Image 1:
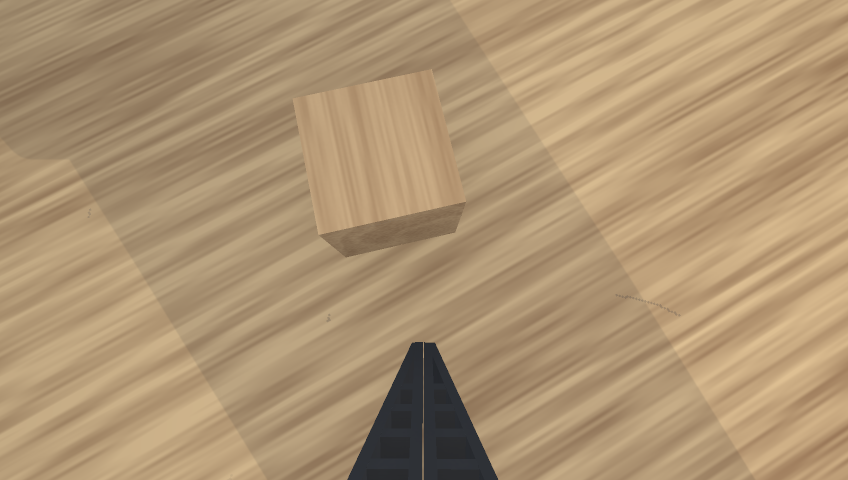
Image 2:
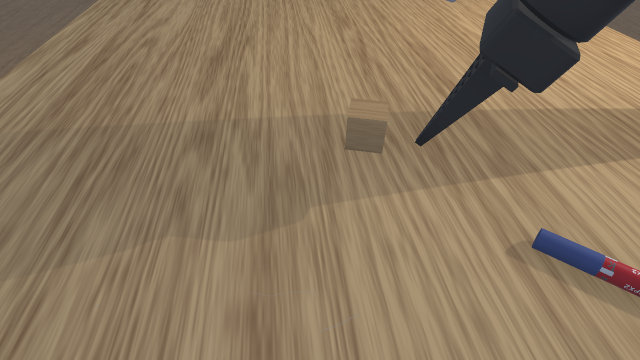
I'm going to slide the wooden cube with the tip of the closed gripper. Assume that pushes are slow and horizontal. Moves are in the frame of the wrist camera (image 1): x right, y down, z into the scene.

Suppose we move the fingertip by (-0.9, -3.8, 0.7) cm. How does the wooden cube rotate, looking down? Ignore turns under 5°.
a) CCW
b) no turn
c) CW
b
